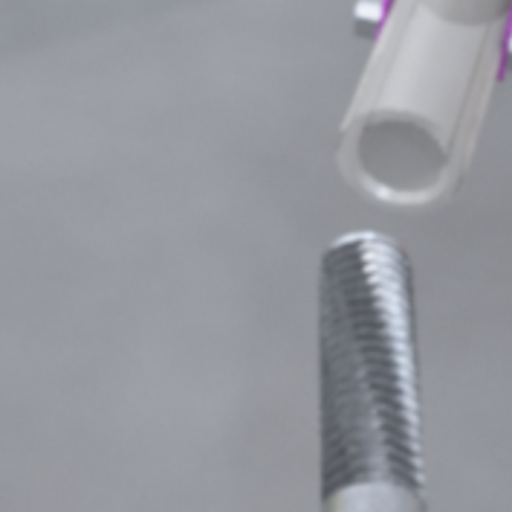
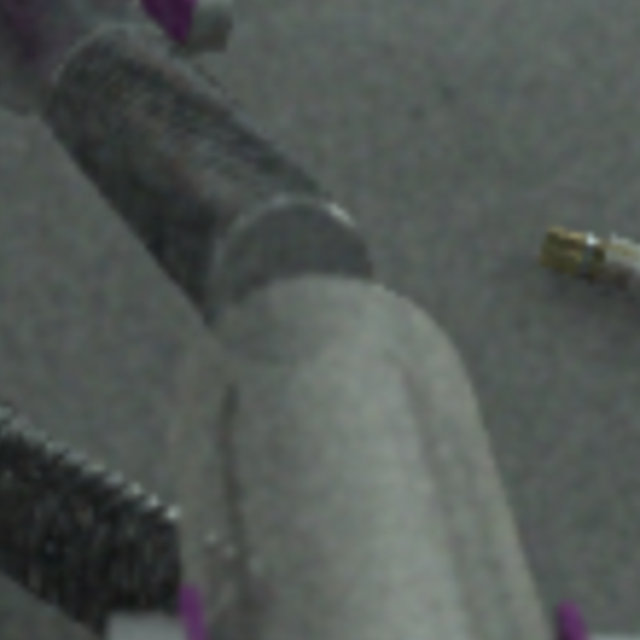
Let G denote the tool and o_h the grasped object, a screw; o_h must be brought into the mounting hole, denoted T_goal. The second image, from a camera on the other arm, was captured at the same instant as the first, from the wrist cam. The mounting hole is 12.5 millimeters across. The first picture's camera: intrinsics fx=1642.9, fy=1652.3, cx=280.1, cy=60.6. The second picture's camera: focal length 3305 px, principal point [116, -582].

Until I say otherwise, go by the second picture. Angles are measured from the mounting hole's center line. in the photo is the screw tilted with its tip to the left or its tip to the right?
right
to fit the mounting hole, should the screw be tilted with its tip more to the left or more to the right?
left
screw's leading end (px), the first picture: [365, 263]
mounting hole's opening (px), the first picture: [399, 162]
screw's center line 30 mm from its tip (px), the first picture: [371, 455]
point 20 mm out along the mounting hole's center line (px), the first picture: [365, 259]
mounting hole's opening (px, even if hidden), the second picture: [321, 421]
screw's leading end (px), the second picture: [291, 284]
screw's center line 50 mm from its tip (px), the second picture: [77, 48]
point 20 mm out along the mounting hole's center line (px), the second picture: [294, 288]
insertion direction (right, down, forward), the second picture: [0.03, 0.14, -0.99]
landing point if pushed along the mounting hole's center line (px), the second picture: [319, 421]
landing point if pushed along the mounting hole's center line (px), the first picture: [400, 162]
